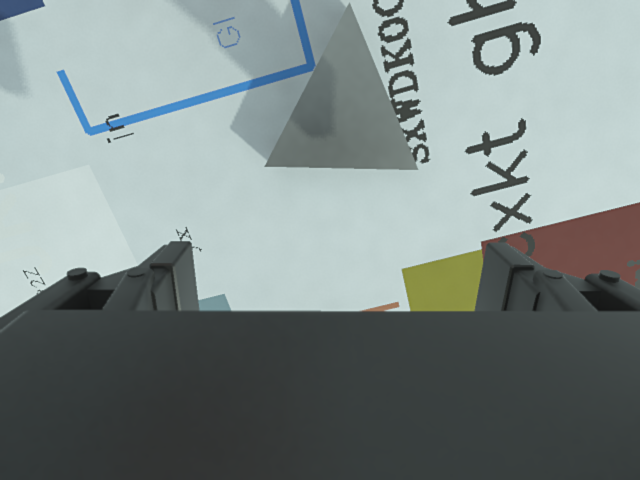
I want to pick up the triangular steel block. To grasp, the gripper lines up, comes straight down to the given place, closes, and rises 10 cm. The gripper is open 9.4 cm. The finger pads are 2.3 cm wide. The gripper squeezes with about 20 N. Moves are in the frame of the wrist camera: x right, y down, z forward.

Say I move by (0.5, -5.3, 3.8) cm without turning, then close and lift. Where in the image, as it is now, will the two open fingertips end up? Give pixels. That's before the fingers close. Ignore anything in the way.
(235, 144) and (455, 146)

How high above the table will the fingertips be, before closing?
0.5 cm

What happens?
It's held firmly, and lifts cleanly.

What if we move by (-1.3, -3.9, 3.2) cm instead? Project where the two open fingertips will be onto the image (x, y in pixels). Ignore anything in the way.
(188, 173) and (416, 175)

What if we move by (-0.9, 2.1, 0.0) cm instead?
(169, 341) and (453, 341)

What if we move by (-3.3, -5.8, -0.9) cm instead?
(79, 90) and (384, 94)

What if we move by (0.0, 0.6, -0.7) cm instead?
(189, 299) and (488, 300)

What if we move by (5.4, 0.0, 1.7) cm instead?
(356, 273) and (606, 274)

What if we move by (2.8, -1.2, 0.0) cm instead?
(281, 241) and (564, 243)

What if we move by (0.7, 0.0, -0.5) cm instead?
(213, 278) and (506, 279)
